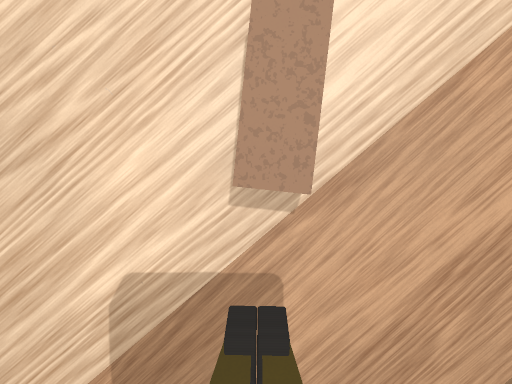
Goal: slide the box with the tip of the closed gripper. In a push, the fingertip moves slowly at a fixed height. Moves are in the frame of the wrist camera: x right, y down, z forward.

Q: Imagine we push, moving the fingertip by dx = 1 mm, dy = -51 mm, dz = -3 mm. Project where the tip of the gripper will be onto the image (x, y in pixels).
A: (261, 176)

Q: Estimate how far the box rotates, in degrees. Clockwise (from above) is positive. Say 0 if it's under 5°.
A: 0

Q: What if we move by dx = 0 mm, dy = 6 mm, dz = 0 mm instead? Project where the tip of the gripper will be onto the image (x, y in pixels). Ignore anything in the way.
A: (257, 330)

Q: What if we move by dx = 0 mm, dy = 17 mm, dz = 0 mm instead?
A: (257, 360)

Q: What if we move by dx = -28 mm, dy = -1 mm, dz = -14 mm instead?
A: (171, 327)
